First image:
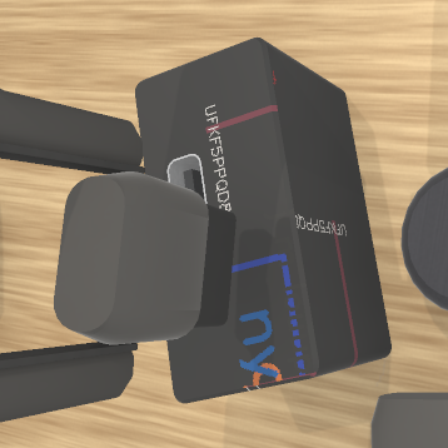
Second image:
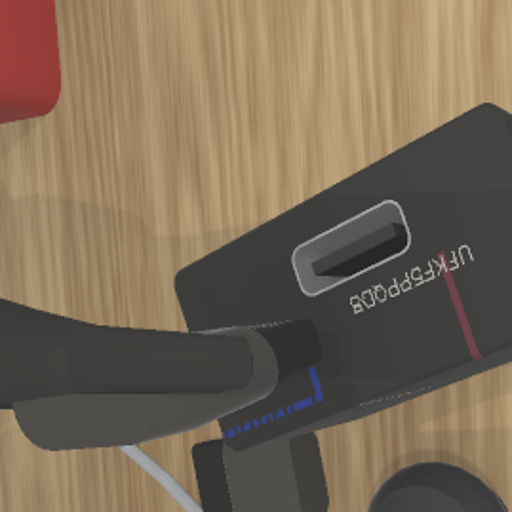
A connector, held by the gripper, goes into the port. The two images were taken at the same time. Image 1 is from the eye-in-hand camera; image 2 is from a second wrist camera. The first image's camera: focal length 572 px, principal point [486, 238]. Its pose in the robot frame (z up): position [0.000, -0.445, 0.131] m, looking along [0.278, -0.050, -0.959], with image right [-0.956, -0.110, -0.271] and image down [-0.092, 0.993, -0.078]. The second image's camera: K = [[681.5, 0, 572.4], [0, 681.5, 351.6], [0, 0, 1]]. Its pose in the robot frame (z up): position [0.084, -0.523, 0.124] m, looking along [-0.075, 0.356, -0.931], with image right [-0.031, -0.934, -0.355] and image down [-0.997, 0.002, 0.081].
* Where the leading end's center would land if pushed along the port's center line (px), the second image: [300, 343]
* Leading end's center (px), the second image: [263, 347]
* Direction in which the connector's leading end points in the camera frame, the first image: [0.09, 0.12, 0.99]
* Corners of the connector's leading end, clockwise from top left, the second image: [203, 332], [314, 316], [326, 363], [216, 375]
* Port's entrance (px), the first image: [189, 208]
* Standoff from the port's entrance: 8 mm
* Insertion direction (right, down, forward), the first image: [0.27, 0.08, 0.96]
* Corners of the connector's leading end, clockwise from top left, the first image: [201, 210], [237, 211], [227, 326], [190, 325]
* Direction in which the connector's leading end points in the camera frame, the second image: [0.29, -0.26, 0.92]
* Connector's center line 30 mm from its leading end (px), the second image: [80, 412]
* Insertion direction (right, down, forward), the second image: [0.35, -0.08, 0.93]

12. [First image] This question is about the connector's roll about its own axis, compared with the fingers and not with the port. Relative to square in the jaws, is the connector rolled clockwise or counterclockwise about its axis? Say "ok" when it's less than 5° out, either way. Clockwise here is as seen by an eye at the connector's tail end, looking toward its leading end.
ok
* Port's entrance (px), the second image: [349, 249]
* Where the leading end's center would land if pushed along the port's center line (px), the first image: [243, 269]

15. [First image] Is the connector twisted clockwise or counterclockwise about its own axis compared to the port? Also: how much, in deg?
Clockwise, 13.8°

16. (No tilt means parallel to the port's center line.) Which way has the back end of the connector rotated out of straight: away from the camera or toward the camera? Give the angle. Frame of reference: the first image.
Toward the camera, 10.3°

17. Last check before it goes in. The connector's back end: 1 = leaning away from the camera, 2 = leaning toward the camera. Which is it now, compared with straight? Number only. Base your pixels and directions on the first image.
2
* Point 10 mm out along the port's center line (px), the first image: [150, 202]
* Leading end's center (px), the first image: [214, 267]

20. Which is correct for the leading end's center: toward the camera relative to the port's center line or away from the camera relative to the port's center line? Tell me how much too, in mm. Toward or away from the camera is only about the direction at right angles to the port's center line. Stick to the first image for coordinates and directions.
Toward, 15 mm

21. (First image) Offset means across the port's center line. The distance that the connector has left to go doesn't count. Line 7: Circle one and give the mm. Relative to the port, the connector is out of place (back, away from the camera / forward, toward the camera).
Forward, toward the camera, 15 mm

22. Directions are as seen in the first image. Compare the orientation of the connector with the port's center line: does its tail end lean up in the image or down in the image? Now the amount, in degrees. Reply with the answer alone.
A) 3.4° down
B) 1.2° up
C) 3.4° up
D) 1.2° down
C
